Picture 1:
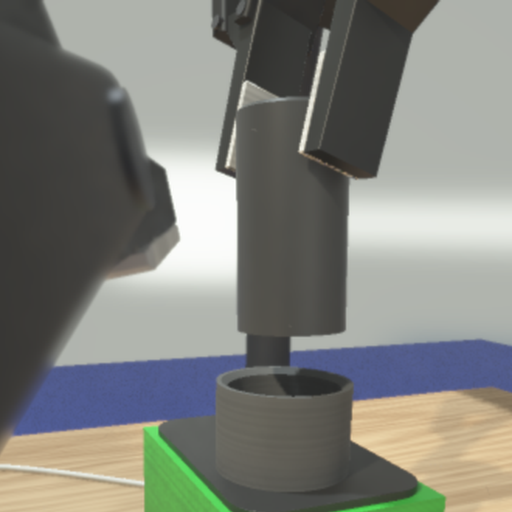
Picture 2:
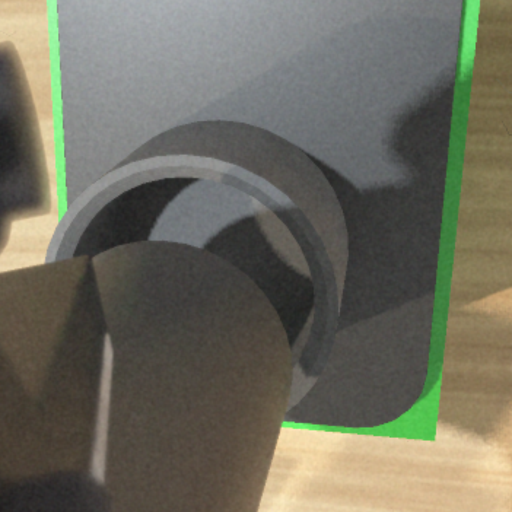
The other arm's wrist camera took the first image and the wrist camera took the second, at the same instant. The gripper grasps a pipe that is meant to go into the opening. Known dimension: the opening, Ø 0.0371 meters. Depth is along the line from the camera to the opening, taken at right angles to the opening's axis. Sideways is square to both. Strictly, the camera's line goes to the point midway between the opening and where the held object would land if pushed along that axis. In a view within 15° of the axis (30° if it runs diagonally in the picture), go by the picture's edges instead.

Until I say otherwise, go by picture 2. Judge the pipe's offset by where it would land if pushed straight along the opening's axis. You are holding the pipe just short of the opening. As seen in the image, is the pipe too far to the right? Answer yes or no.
Yes
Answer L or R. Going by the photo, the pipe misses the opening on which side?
R
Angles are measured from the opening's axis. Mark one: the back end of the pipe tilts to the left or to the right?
left
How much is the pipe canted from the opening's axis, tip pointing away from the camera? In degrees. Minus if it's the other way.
2
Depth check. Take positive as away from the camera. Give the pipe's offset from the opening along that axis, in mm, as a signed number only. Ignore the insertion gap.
+2
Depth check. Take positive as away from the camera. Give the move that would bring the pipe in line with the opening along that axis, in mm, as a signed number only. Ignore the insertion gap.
-2
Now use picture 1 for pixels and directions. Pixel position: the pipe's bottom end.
[291, 329]
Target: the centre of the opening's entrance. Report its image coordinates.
[284, 380]
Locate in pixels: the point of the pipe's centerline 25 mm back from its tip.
[291, 248]
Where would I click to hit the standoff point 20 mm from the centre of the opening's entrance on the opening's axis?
[286, 319]
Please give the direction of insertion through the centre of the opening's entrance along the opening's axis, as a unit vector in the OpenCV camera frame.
[-0.02, 0.98, 0.22]
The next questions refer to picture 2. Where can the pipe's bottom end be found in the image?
[162, 366]
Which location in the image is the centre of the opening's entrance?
[185, 305]
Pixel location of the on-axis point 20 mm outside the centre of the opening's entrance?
[154, 358]
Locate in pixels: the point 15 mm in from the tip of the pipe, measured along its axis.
[133, 411]
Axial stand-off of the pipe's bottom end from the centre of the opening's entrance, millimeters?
17 mm
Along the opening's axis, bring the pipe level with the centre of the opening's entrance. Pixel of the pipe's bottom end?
[188, 321]
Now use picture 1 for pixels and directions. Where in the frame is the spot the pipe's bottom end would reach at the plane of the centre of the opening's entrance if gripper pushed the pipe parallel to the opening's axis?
[289, 382]
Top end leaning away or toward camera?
away
